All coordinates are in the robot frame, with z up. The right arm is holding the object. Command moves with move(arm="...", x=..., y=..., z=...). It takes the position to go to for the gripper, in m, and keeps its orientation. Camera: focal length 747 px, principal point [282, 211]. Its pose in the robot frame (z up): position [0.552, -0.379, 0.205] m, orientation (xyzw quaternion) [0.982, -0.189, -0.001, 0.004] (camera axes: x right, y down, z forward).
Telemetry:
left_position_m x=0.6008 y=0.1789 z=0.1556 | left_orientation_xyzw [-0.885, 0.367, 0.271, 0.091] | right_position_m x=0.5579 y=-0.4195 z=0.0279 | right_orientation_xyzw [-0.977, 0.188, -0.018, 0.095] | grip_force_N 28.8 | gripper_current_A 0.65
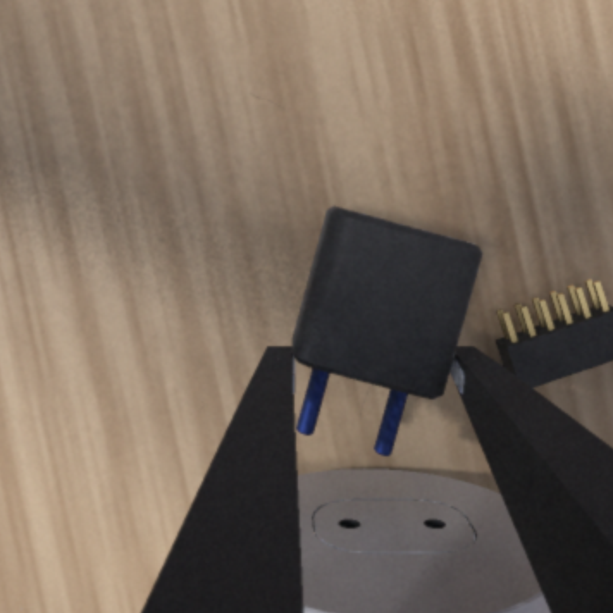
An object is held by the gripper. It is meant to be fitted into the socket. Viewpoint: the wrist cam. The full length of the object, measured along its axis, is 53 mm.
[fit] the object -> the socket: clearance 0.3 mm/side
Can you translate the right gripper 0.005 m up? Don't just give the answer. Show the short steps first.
Now at x=0.5579 y=-0.4195 z=0.0279
Move by x=0.0000 y=0.0000 z=0.0050
x: 0.5579 + 0.0000 = 0.5579
y: -0.4195 + 0.0000 = -0.4195
z: 0.0279 + 0.0050 = 0.0329
Final answer: move(arm="right", x=0.5579, y=-0.4195, z=0.0329)
